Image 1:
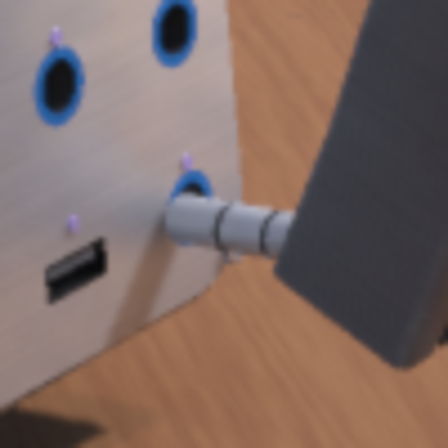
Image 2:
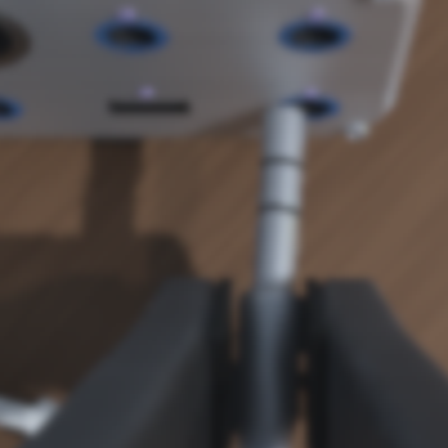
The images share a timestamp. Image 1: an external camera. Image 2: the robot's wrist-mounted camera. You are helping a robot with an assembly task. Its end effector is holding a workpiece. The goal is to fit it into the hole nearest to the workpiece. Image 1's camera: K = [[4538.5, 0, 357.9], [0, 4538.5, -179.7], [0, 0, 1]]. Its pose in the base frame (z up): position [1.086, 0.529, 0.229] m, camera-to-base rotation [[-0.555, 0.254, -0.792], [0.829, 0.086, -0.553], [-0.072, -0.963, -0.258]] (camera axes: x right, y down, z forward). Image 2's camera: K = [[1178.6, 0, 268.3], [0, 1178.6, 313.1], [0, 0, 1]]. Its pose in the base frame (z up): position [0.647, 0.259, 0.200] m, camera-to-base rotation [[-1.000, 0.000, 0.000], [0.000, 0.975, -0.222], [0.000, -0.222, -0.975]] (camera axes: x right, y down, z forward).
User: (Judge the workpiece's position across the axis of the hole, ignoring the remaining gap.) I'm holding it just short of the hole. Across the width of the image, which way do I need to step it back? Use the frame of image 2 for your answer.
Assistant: To the right.
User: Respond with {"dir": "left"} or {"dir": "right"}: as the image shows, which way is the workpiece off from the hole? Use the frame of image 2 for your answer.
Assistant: {"dir": "left"}
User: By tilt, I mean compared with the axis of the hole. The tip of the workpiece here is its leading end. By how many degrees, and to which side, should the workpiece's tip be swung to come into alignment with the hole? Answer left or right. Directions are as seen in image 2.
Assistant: 4 degrees, left
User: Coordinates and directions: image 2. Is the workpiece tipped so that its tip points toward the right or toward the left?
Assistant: Its tip points toward the right.
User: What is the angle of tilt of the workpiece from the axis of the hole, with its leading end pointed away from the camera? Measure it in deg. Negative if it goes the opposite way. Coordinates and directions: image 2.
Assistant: 1
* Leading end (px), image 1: [175, 217]
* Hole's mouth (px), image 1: [190, 208]
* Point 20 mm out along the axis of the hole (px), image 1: [316, 229]
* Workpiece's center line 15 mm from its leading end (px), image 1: [265, 233]
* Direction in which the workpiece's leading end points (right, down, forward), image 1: [-0.79, -0.09, 0.61]
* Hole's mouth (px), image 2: [308, 108]
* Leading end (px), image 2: [285, 110]
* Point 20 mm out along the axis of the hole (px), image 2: [309, 232]
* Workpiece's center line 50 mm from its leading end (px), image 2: [263, 431]
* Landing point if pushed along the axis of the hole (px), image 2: [285, 108]
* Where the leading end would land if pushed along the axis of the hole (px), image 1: [173, 217]
